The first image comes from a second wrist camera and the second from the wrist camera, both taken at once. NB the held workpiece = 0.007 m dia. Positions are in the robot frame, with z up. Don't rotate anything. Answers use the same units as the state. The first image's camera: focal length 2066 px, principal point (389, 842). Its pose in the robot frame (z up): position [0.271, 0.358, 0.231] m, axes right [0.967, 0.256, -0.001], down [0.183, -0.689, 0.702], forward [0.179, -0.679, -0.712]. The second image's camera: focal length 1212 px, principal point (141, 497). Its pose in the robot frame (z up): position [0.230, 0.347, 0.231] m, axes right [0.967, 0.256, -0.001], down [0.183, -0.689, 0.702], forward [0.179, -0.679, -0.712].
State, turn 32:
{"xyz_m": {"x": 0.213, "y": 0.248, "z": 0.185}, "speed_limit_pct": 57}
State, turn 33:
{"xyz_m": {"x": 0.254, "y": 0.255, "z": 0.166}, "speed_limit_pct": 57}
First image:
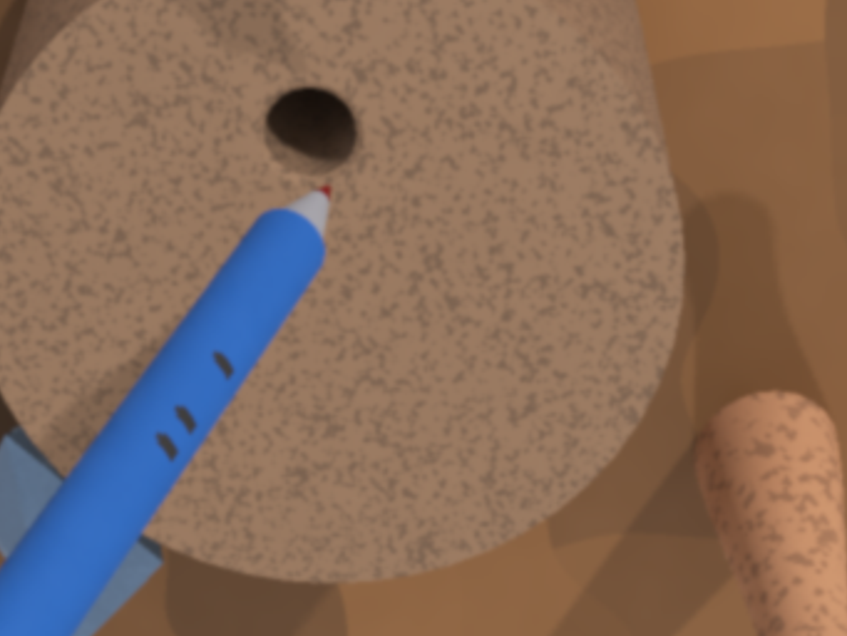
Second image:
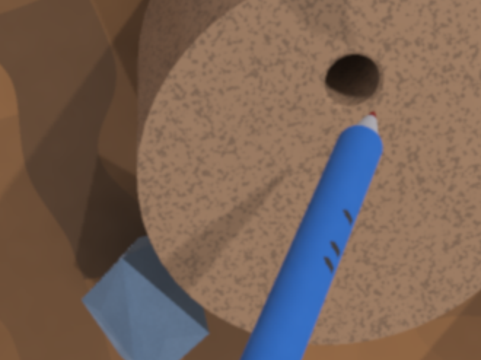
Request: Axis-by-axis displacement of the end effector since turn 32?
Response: {"x": 0.041, "y": 0.007, "z": -0.019}

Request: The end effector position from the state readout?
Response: {"x": 0.254, "y": 0.255, "z": 0.166}

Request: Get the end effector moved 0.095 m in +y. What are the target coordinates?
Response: {"x": 0.254, "y": 0.350, "z": 0.166}
